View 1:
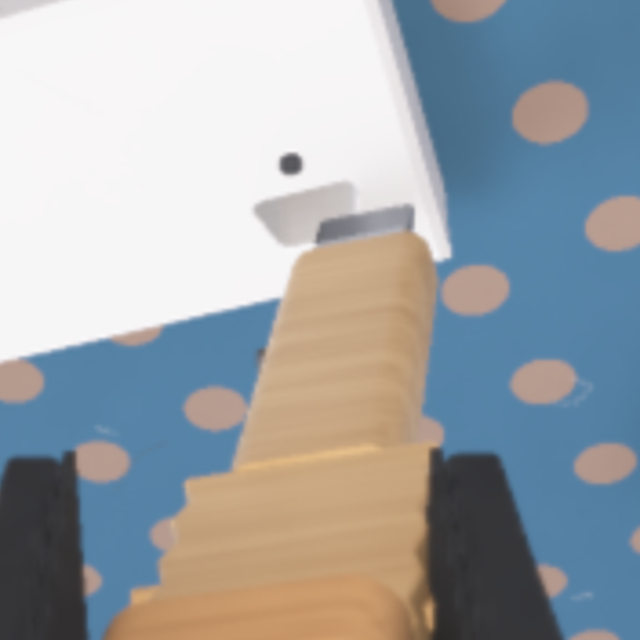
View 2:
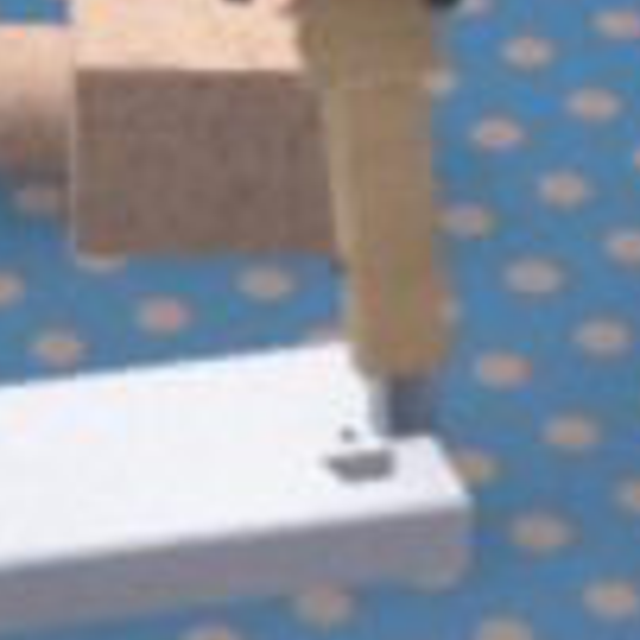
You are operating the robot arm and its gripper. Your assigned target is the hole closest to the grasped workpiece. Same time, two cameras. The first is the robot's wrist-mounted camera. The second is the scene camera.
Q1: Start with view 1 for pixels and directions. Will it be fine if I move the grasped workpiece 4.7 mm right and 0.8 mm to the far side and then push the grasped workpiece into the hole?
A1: No. That move goes the wrong way. Tilt the grasped workpiece's tail end 7° right and 19° to the far side, pivoting on its leading end. Shift the grasped workpiece 4.7 mm left and 0.8 mm to the far side. Then push it straight in.

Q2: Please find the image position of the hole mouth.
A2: [310, 217]

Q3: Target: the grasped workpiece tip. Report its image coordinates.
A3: [372, 237]

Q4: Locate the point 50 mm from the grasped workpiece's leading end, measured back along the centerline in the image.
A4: [295, 597]

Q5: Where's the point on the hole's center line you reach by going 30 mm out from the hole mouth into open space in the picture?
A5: [321, 510]

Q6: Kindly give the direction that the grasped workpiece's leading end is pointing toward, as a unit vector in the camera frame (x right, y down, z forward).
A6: [0.17, -0.54, 0.82]

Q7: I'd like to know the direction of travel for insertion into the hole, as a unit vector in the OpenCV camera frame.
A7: [0.02, -0.79, 0.61]

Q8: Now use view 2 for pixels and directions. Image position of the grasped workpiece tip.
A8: [407, 434]

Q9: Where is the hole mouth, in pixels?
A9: [363, 466]

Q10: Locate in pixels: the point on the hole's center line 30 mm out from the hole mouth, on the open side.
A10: [376, 232]

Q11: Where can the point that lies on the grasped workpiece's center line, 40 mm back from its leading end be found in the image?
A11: [370, 71]

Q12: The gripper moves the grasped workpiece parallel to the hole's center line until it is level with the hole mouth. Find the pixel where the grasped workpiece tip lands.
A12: [406, 462]

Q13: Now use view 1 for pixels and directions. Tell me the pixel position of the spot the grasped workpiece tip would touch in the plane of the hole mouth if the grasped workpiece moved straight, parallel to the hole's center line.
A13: [370, 205]
